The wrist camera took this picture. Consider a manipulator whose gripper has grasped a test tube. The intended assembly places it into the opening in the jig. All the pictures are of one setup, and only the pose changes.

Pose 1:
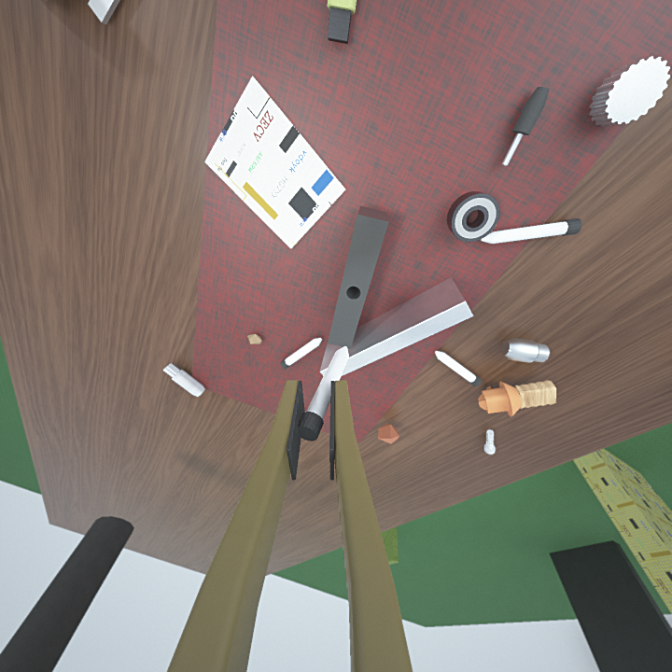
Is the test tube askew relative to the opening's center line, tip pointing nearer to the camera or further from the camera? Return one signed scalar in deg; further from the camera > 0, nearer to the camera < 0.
-3
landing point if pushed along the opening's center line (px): (353, 302)
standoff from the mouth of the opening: 62.2 mm

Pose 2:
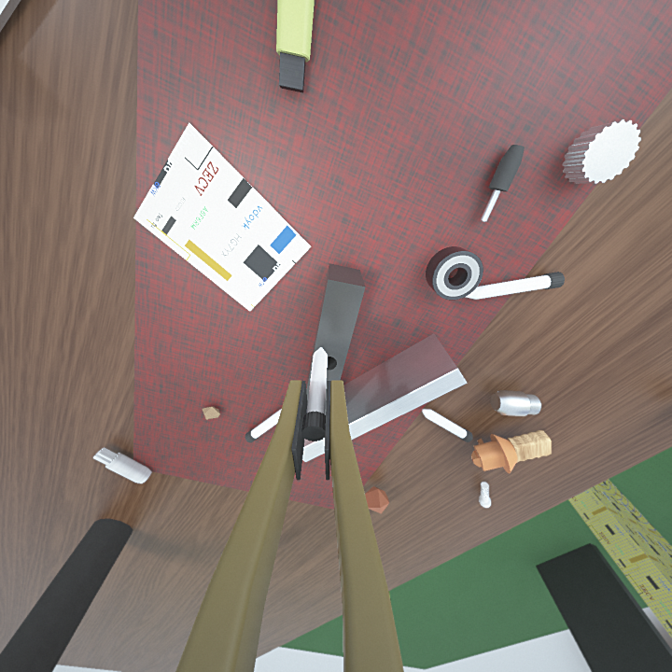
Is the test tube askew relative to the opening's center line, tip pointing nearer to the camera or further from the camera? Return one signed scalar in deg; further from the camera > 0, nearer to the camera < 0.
-4
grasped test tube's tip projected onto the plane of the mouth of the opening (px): (321, 346)
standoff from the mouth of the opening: 2.2 mm

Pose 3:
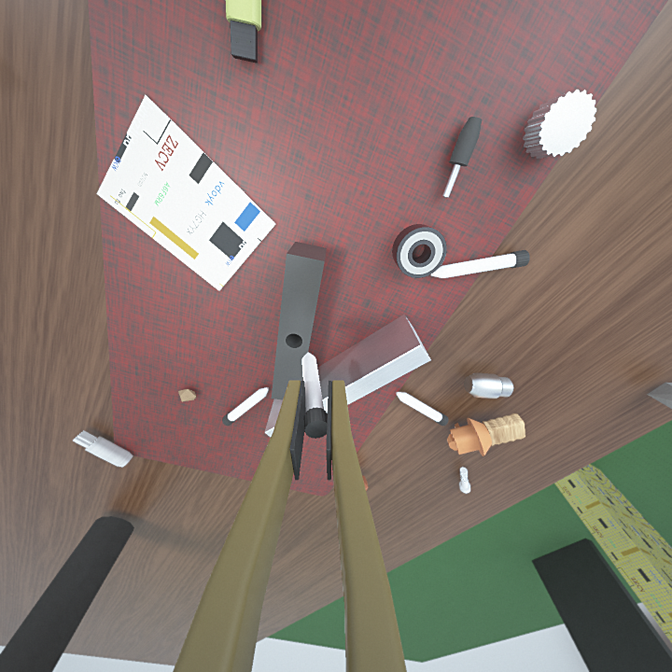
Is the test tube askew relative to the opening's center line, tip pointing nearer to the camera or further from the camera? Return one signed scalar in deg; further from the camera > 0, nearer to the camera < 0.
5
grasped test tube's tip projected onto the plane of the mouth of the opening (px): (309, 344)
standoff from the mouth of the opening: 11.0 mm

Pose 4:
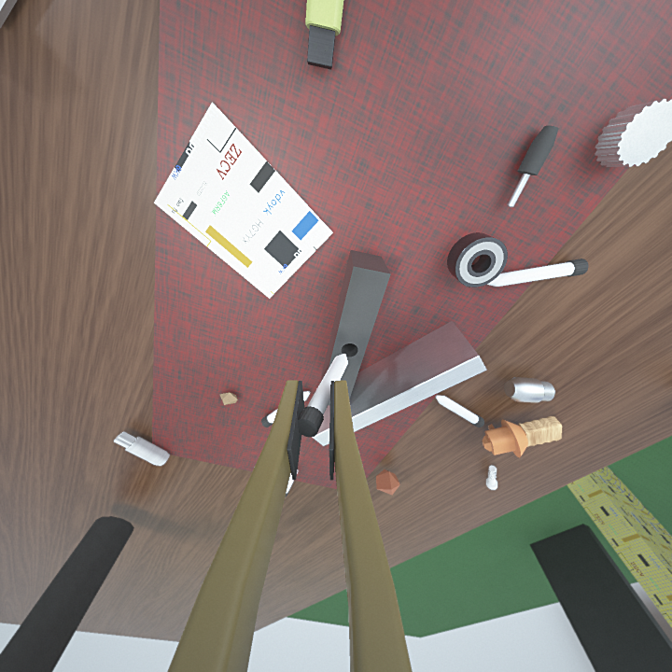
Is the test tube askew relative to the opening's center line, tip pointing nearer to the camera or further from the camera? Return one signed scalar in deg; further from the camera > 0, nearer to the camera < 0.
6
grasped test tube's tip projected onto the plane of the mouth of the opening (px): (343, 346)
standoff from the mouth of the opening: 9.6 mm

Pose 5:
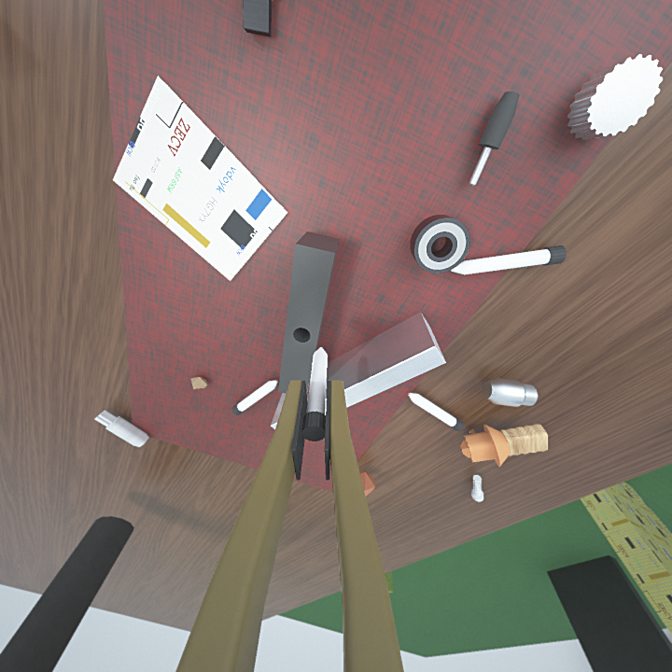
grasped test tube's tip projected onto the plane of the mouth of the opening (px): (322, 343)
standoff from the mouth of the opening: 6.6 mm

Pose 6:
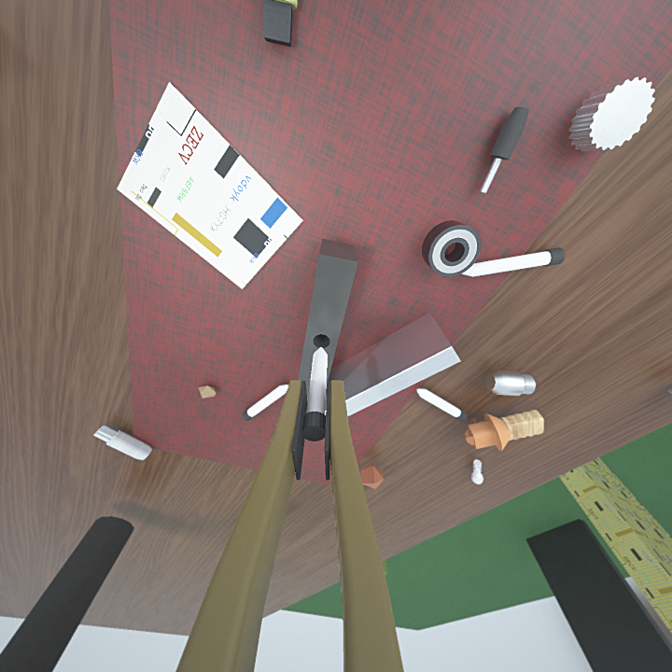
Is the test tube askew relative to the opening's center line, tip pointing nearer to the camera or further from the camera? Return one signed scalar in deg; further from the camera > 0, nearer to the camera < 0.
0
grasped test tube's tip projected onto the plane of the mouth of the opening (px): (321, 341)
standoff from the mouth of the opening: 8.3 mm

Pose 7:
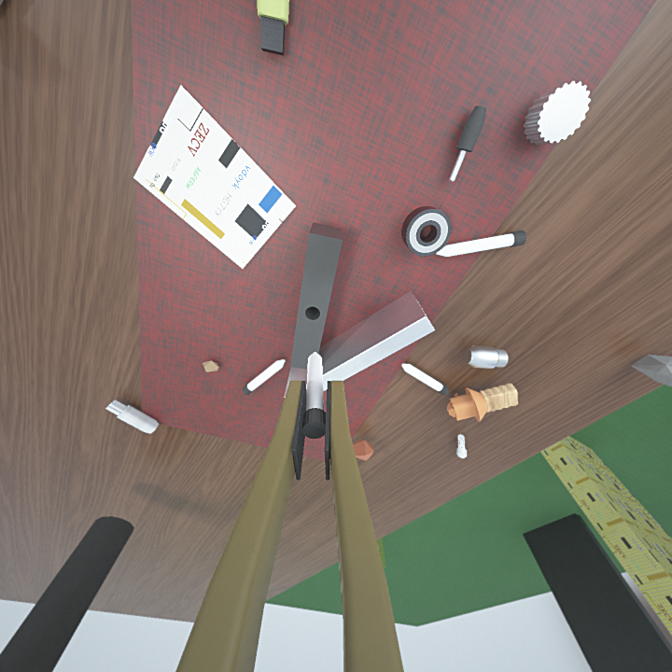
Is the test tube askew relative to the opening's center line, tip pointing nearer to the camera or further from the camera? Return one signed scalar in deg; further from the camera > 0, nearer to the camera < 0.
6
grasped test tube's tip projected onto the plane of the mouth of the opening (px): (318, 322)
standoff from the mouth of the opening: 39.7 mm

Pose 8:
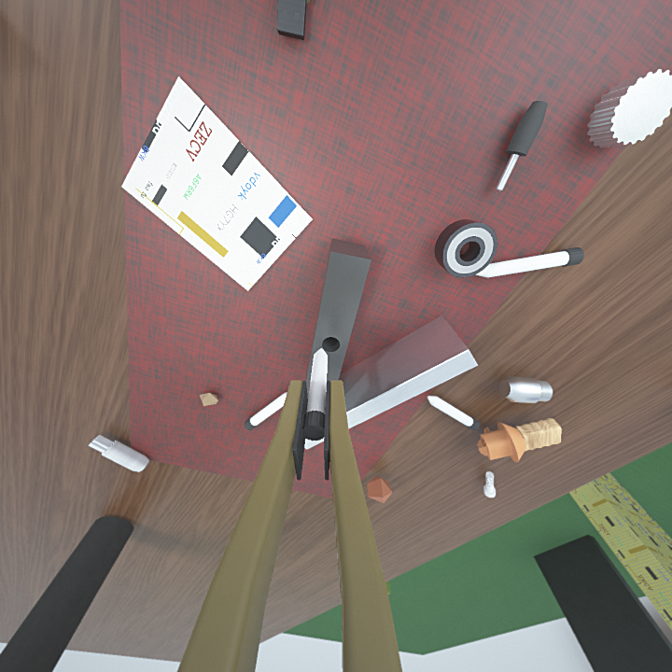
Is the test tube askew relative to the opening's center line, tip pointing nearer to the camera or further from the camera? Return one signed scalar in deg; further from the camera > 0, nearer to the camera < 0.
-1
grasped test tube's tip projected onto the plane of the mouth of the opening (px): (321, 349)
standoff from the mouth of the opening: 0.2 mm
